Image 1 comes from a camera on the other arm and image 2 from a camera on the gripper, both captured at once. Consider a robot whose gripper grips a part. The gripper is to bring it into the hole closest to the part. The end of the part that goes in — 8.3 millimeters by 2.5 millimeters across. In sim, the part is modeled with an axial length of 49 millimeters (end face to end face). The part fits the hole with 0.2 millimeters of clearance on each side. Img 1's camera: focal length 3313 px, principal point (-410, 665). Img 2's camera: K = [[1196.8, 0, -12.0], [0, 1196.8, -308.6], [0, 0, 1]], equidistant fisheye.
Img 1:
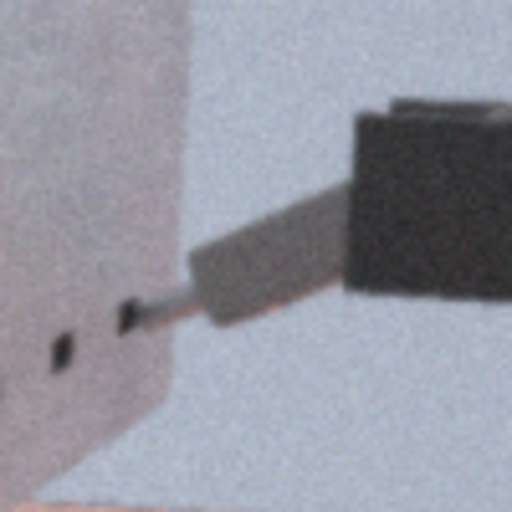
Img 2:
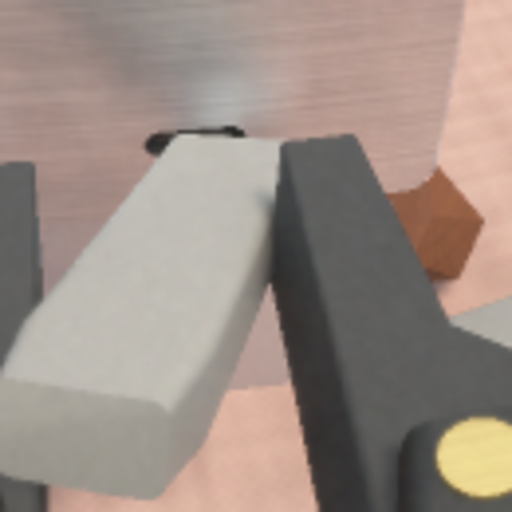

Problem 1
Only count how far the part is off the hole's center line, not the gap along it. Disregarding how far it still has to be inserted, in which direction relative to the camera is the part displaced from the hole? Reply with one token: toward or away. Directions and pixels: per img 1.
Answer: away
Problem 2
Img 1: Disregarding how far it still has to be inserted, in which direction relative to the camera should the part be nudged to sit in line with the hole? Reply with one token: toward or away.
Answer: toward
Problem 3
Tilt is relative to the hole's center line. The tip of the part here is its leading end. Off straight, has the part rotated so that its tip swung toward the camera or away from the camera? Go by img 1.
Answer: Away from the camera
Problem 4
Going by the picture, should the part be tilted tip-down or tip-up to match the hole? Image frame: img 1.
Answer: tip-up
